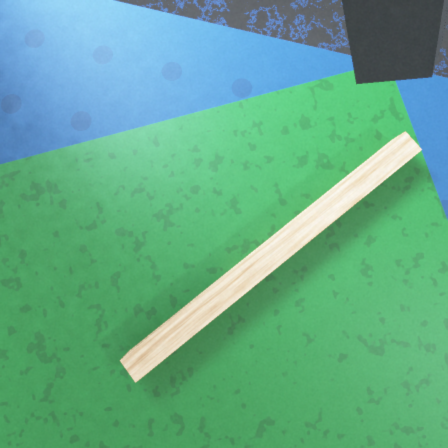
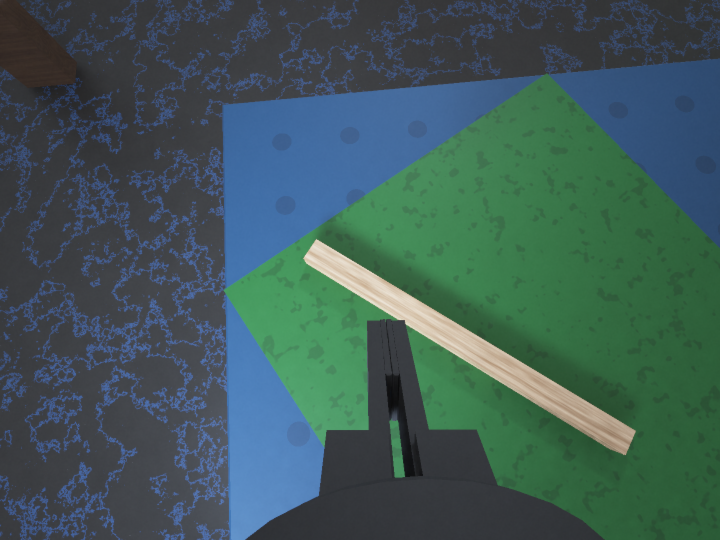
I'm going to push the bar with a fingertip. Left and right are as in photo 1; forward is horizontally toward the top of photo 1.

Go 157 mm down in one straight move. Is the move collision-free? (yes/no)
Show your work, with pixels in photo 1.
Path of the gripper's tip: (398, 61) to (283, 186)
Height above the table: 125 mm to -31 mm
After 121 mm, a finger hits the table at (282, 174).
Answer: no
